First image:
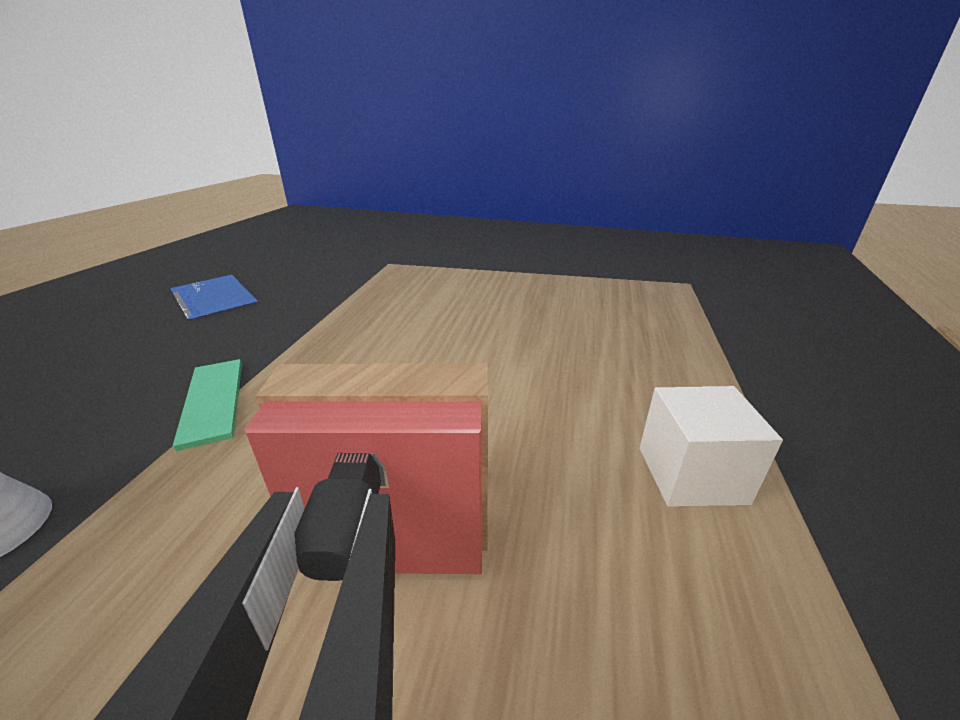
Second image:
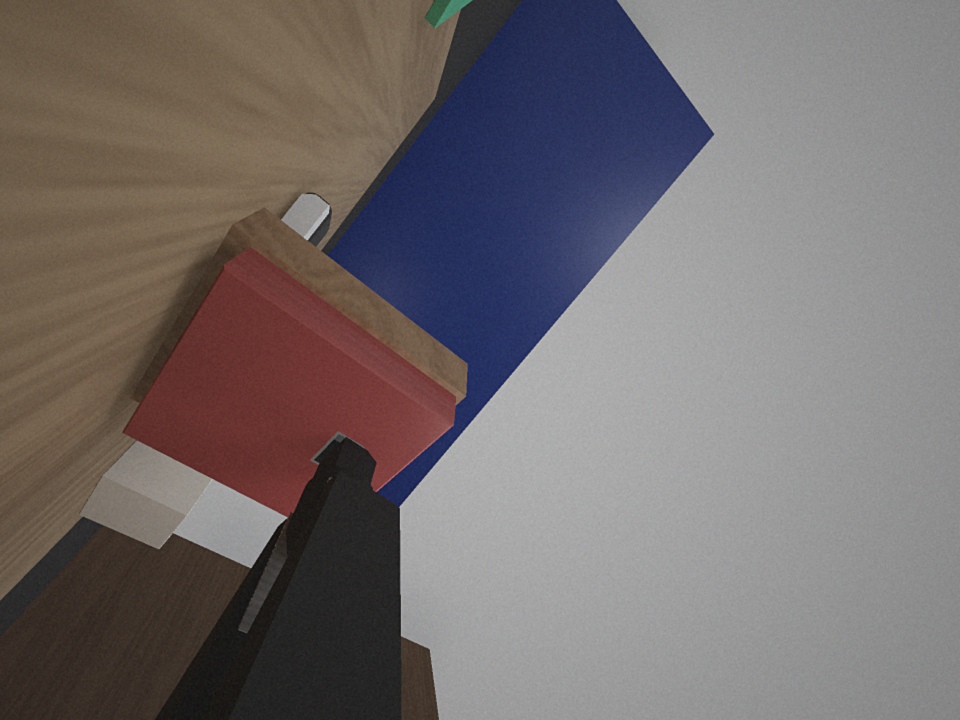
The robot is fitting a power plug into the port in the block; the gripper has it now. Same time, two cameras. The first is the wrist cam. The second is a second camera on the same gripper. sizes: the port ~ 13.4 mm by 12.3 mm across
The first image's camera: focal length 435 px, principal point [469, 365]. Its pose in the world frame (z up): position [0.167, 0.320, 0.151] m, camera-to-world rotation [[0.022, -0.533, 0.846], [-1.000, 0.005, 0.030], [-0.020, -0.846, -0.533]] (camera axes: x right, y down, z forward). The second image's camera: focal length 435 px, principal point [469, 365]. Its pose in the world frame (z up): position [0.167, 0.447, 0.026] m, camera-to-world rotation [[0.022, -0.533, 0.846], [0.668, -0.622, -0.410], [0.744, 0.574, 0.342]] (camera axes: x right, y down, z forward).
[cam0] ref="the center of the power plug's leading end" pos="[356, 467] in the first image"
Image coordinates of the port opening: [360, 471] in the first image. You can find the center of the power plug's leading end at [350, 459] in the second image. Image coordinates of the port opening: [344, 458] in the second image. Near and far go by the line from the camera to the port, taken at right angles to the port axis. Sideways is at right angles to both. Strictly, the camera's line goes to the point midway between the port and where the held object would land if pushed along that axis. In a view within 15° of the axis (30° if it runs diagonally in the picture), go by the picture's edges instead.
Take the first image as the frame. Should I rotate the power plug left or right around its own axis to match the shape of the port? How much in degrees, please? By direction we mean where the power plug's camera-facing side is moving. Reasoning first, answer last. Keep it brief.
Across its tip, its midline runs from [334, 467] to [379, 468]
Matched to the port, that would run from [334, 467] to [379, 467]
So it's rolled about 2° right
Answer: 2 degrees left

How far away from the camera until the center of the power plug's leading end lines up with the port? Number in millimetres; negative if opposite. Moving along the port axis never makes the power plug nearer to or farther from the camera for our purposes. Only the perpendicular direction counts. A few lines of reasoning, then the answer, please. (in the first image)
The first image: tip at [356, 467], port at [360, 471]
The second image: tip at [350, 459], port at [344, 458]
Let g be the gap along the axis, d the offset away from the first image's camera, and s the offset to the right in the first image
s ≈ -1.4 mm
In the first image it looks -0.7 mm out along the axis: 0.74 g + 0.67 d = -0.7
In the second image it looks -0.1 mm out along the axis: 0.73 g - 0.44 d + 0.52 s = -0.1
Solving: g = 0.1 mm, d = -1.2 mm
Answer: 1.2
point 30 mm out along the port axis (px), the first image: [331, 565]
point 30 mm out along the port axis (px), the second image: [309, 551]
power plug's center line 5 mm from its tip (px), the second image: [346, 472]
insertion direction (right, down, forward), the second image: [0.02, -0.53, 0.85]
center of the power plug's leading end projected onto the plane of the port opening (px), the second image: [350, 459]
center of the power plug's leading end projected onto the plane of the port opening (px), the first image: [356, 467]
